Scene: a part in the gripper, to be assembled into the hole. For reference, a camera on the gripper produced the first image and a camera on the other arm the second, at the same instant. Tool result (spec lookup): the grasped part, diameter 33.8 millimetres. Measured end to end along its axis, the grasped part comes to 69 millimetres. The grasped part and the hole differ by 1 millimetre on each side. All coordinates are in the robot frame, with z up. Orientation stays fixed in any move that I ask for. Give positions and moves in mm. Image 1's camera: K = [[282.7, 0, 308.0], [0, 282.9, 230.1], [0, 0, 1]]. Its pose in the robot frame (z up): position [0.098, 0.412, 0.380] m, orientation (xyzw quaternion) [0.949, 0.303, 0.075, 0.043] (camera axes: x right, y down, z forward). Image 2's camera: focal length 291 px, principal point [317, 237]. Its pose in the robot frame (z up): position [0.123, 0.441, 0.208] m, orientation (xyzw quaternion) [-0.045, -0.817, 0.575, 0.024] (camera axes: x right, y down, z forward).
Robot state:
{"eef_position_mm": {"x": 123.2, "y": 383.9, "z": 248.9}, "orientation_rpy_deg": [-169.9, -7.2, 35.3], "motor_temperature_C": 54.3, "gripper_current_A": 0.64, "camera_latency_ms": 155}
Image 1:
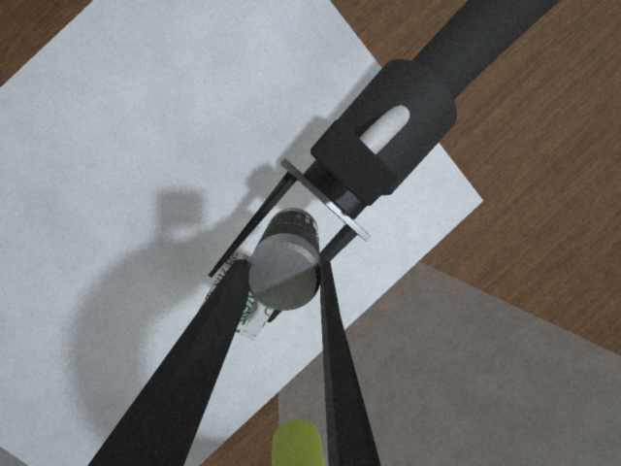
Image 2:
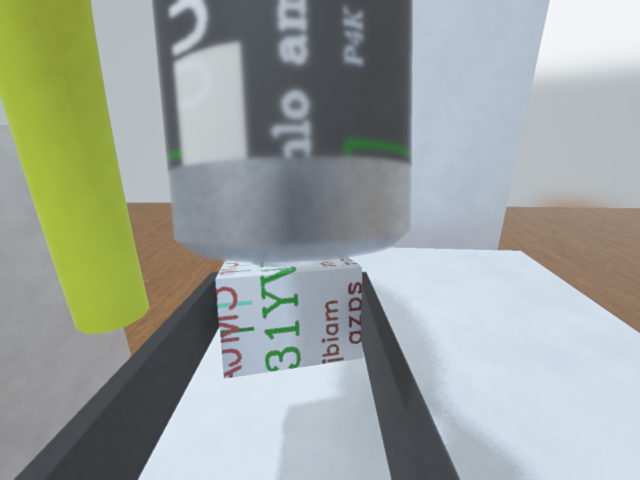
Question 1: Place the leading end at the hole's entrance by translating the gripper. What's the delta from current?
{"x": 0.5, "y": -77.7, "z": -36.0}

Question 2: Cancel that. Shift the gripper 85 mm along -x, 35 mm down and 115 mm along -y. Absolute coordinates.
{"x": 38.2, "y": 268.9, "z": 213.9}
